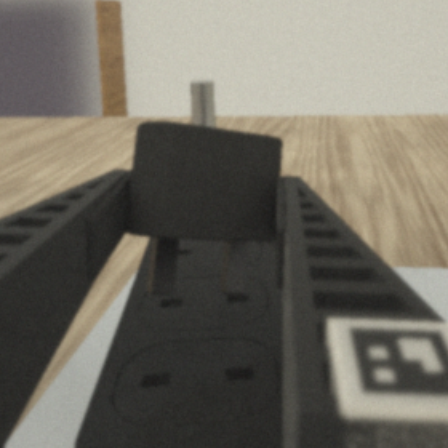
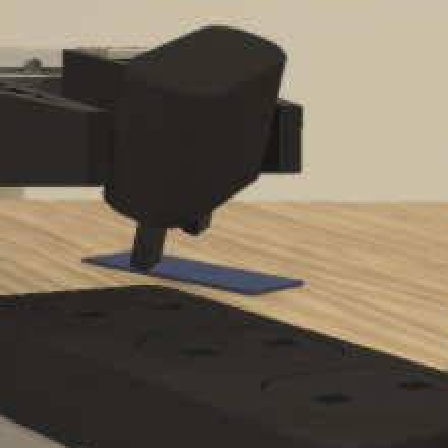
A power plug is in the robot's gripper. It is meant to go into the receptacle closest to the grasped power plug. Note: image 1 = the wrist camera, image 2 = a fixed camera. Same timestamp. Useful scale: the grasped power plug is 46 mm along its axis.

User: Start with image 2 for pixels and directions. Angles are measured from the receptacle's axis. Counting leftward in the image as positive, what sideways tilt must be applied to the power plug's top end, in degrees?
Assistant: 6°
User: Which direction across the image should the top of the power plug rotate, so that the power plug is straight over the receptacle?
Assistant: Left
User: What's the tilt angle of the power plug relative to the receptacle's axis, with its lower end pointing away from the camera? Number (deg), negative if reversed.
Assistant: +20
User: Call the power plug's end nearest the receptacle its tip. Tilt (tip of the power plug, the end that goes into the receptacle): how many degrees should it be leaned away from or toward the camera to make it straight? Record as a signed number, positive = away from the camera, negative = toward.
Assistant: -20°
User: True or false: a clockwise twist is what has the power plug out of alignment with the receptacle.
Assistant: False
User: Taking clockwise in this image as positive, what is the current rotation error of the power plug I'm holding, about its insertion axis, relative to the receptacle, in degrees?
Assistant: -25°
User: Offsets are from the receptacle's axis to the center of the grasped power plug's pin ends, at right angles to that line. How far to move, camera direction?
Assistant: 10 mm away from the camera.
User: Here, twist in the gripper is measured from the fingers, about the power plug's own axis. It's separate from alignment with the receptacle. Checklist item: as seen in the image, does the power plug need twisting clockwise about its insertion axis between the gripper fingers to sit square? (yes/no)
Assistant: Yes
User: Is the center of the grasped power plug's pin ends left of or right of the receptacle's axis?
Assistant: right
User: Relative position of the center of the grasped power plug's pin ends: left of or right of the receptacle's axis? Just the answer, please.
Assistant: right
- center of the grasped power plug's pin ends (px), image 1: [197, 293]
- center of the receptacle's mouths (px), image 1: [197, 376]
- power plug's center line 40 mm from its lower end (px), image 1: [210, 152]
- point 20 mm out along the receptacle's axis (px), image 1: [194, 306]
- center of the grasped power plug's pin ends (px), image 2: [170, 247]
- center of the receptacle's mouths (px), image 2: [131, 310]
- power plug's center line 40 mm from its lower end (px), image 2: [205, 83]
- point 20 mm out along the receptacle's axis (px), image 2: [138, 224]
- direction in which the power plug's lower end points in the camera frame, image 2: [-0.25, 0.88, 0.39]
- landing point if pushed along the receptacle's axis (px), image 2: [164, 321]
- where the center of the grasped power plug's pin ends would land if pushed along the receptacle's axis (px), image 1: [199, 348]
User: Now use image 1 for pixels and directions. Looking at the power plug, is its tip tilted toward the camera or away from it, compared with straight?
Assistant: toward
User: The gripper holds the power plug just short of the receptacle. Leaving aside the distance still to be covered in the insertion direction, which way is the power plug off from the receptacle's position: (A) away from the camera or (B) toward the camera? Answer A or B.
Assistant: A
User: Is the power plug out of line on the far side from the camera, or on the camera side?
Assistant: On the far side from the camera, 12 mm.
